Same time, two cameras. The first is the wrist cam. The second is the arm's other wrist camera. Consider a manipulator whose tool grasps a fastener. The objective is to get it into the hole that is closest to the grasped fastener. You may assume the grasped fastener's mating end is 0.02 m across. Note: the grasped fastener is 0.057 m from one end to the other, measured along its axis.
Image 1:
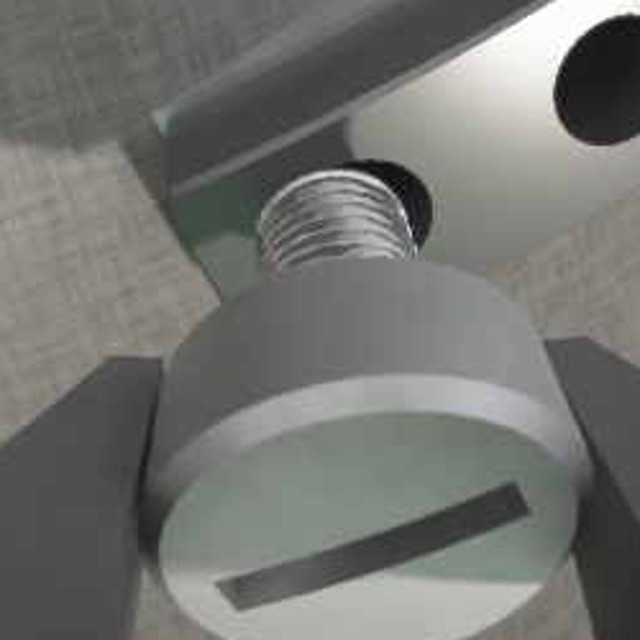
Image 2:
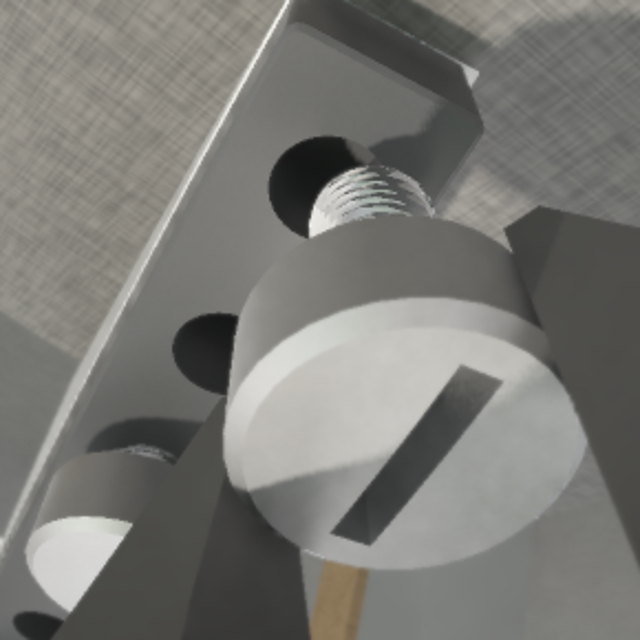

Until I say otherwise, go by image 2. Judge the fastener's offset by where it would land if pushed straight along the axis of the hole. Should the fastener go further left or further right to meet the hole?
left

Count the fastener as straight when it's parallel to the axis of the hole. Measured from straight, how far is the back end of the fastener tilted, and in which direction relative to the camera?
3.0°, toward the camera

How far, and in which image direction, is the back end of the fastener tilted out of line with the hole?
3.1° to the right
